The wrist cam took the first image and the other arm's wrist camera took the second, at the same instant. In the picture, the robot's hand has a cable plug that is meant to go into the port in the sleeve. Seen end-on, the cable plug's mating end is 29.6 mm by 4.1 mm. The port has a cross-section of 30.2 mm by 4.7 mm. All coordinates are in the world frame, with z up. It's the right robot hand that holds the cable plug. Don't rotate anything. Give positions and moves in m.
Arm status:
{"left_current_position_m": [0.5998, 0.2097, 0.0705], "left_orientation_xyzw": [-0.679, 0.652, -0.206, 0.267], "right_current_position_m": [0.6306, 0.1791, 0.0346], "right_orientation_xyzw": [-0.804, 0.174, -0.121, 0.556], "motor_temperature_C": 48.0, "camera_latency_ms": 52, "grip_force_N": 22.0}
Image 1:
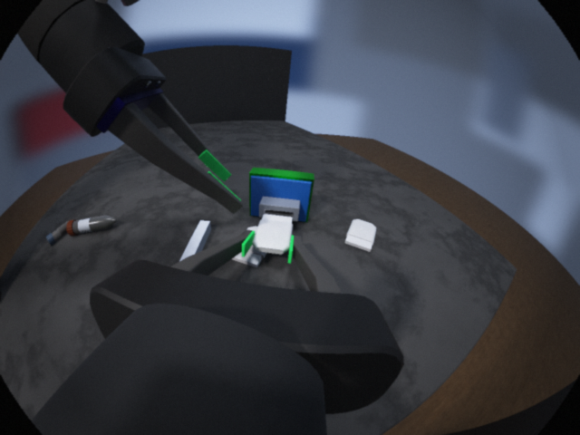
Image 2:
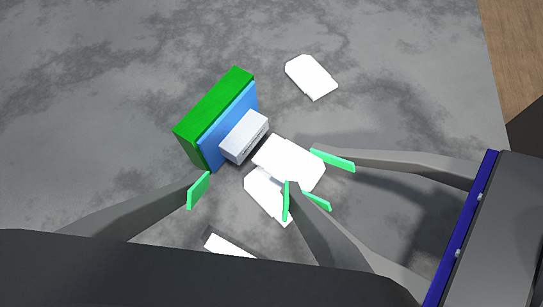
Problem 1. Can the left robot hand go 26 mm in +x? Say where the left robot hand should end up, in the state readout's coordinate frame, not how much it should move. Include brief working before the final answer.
Now at [0.5998, 0.2097, 0.0705]
Move by [0.0260, 0.0000, 0.0000]
x: 0.5998 + 0.0260 = 0.6258
y: 0.2097 + 0.0000 = 0.2097
z: 0.0705 + 0.0000 = 0.0705
So: [0.6258, 0.2097, 0.0705]
